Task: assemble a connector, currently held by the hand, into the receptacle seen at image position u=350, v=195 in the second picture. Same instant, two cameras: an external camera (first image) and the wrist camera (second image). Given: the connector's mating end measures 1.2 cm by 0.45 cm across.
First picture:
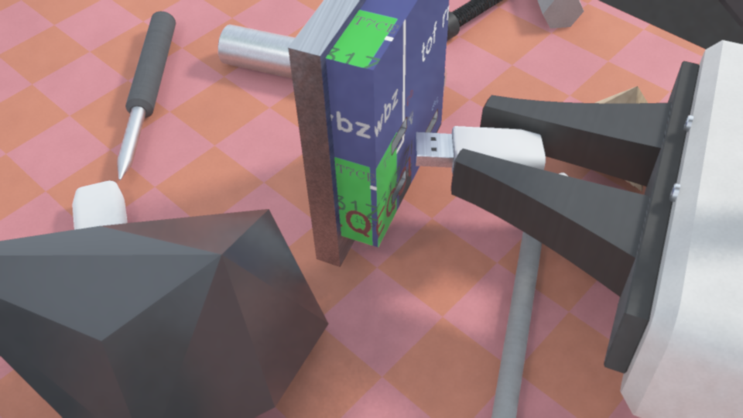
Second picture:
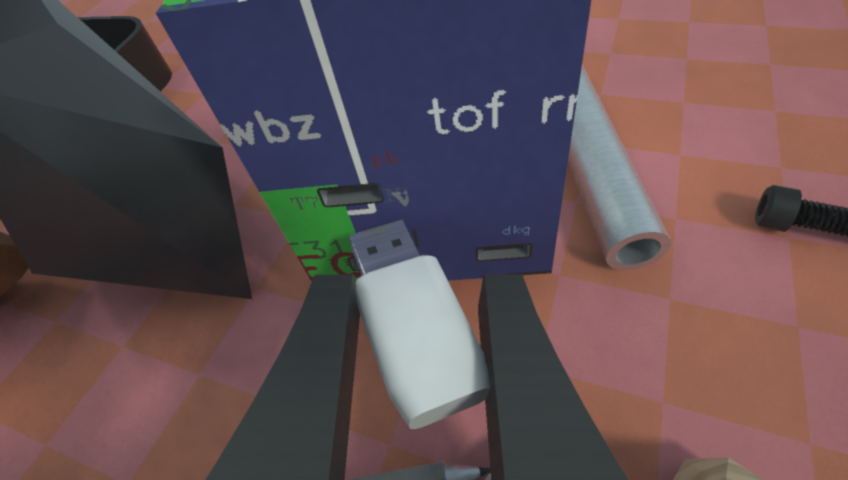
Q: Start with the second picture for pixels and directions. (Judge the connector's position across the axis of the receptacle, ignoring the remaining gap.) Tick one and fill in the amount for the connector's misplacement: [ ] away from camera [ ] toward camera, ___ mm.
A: Away from camera, 7 mm
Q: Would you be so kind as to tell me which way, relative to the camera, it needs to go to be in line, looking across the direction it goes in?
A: Toward the camera
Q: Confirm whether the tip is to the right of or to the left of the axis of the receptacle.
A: right
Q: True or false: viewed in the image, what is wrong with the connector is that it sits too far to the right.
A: True
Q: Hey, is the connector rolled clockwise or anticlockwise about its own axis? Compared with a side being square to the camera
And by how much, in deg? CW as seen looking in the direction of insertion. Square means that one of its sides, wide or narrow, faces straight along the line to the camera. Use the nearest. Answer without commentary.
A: 10 degrees clockwise
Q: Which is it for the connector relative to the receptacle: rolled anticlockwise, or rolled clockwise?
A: clockwise
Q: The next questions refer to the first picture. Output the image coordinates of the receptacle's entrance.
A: [399, 135]
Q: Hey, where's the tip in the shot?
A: [415, 148]
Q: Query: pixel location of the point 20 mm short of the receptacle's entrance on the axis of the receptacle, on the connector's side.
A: [460, 152]
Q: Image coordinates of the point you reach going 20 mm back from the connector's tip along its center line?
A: [477, 152]
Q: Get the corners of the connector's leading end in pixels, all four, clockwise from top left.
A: [415, 131], [416, 155], [415, 166], [414, 142]
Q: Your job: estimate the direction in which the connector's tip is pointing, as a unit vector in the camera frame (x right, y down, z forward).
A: [-1.00, -0.05, -0.02]
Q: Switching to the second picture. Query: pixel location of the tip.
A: [376, 232]
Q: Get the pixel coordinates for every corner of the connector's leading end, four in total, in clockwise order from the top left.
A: [348, 234], [402, 218], [403, 231], [351, 247]
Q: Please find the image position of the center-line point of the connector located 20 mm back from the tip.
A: [408, 309]
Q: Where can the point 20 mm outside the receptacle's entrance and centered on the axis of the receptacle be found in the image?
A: [340, 275]
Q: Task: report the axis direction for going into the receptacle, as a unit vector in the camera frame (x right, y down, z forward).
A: [0.00, -0.78, 0.62]
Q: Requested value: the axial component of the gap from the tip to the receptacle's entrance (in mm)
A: 4
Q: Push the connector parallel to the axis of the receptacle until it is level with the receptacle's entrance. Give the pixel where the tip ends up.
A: [377, 219]
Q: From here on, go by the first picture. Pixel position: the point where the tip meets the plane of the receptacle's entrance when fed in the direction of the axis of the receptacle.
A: [403, 145]
